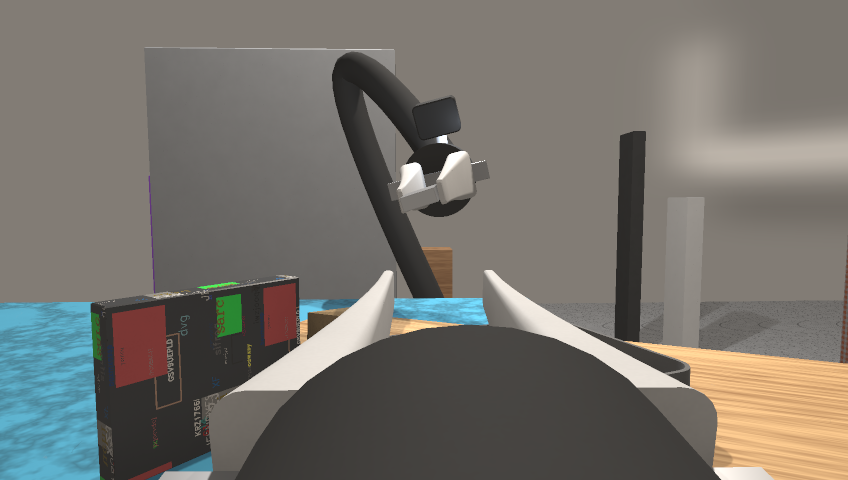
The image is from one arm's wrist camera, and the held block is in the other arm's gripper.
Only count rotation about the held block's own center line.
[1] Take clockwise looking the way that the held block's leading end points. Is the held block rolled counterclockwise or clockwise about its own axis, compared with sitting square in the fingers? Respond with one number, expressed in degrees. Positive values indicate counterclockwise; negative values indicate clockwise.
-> -5
